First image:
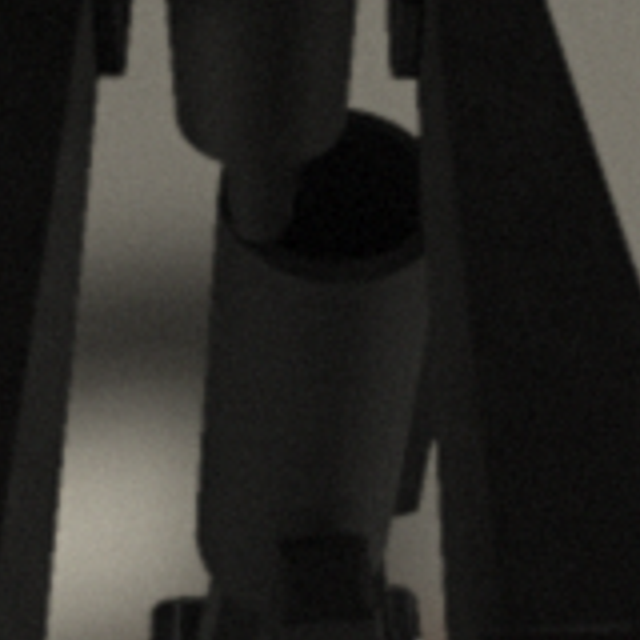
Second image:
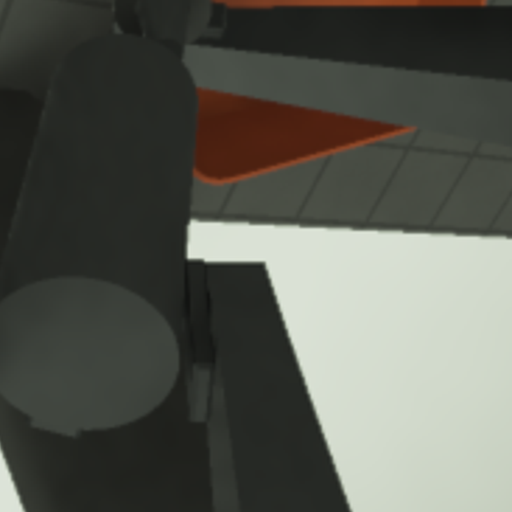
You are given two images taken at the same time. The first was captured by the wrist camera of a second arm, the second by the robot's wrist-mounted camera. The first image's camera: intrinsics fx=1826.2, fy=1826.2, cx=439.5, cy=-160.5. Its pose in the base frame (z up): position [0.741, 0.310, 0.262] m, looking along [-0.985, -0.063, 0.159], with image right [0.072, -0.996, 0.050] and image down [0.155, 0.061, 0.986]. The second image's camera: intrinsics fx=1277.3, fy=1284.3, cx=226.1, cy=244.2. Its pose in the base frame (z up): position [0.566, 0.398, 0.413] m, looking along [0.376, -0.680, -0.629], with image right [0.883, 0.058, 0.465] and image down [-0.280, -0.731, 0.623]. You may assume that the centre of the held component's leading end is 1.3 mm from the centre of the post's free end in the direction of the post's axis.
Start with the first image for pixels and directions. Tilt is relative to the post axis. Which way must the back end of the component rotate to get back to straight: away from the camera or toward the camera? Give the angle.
Toward the camera, 6°
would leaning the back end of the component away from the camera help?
no
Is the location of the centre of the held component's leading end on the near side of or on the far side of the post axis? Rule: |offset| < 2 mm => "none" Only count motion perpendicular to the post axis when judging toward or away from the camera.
Far side
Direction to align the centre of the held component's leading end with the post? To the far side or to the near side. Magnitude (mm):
Near side, 4.9 mm
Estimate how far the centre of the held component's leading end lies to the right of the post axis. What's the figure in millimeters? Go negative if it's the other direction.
5.1
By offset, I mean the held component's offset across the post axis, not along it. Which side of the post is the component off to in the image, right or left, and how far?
Right, 5.1 mm
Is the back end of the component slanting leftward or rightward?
It slants leftward.
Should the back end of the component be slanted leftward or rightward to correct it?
It should be slanted rightward.
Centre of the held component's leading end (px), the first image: (334, 187)
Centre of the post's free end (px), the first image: (261, 222)
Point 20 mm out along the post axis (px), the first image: (260, 417)
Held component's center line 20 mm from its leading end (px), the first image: (313, 357)
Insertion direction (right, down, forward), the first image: [0.05, -0.84, -0.53]
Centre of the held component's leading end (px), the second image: (124, 100)
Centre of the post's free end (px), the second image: (166, 53)
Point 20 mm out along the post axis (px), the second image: (175, 157)
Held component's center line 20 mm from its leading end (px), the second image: (107, 198)
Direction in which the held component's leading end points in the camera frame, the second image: [0.02, -0.58, 0.81]
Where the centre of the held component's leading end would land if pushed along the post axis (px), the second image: (123, 94)
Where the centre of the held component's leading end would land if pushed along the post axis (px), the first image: (335, 174)
